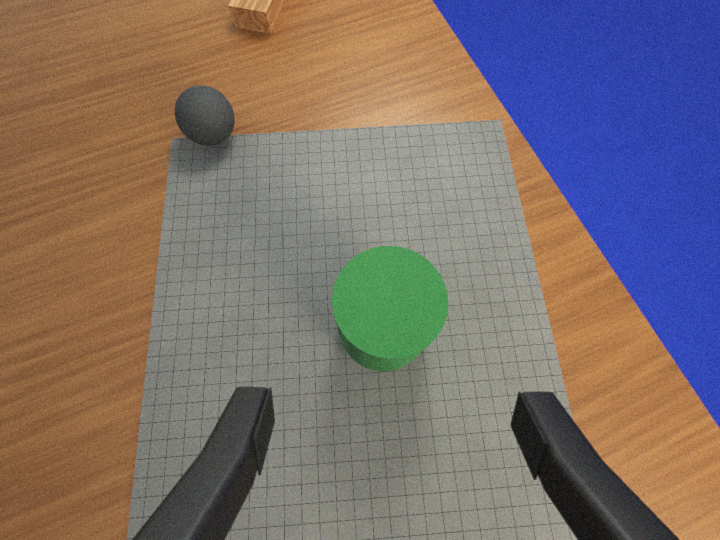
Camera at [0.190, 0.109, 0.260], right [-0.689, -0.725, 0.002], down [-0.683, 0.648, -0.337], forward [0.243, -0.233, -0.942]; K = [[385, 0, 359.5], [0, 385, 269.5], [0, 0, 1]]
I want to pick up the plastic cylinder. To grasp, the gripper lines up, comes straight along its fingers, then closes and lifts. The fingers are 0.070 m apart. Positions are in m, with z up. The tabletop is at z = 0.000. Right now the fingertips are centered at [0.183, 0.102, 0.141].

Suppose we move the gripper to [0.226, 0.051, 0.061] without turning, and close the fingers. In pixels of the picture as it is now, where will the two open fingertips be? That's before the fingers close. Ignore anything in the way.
[327, 277] and [456, 279]

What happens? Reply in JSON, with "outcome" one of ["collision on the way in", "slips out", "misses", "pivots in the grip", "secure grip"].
{"outcome": "secure grip"}

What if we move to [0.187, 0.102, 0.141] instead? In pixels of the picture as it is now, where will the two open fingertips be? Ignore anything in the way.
[266, 395] and [504, 399]

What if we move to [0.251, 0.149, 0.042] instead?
[167, 373] and [295, 376]

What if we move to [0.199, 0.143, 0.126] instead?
[150, 462] and [374, 466]
